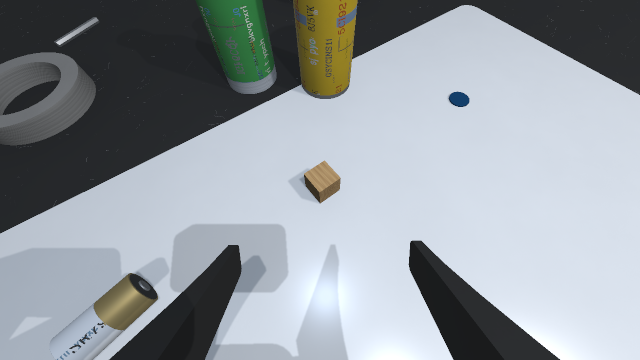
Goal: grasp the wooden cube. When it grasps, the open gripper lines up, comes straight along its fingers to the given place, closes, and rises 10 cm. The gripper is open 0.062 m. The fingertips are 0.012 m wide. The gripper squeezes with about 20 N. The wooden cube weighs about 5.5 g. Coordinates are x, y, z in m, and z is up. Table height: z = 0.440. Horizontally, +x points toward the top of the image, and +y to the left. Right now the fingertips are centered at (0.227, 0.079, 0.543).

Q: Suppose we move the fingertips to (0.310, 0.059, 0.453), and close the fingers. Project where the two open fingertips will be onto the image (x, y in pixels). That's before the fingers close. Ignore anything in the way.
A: (310, 180) and (386, 177)

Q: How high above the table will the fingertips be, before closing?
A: 0.013 m

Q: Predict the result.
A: A finger hits the wooden cube on the way in.

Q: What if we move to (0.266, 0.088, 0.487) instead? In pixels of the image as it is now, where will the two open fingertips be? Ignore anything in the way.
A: (261, 215) and (360, 212)

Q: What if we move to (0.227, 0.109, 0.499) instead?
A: (205, 277) and (326, 274)

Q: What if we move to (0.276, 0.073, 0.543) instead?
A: (267, 149) and (403, 145)

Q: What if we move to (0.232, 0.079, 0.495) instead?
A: (267, 268) and (383, 265)

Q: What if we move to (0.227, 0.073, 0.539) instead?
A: (257, 259) and (421, 255)

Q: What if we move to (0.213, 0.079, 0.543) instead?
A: (234, 297) and (416, 293)

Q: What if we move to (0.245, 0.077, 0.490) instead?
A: (274, 246) and (382, 243)
